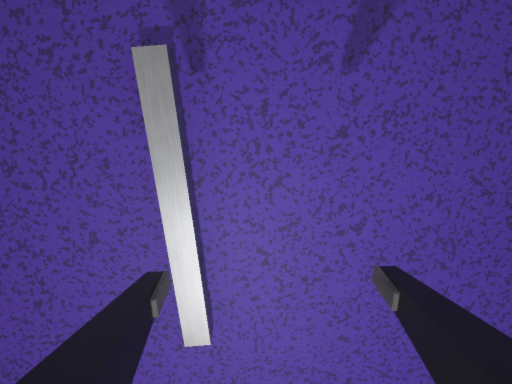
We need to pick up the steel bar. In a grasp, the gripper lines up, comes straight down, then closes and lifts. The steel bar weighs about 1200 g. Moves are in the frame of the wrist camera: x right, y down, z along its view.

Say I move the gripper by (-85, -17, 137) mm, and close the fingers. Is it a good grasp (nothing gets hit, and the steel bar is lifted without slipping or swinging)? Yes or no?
Yes
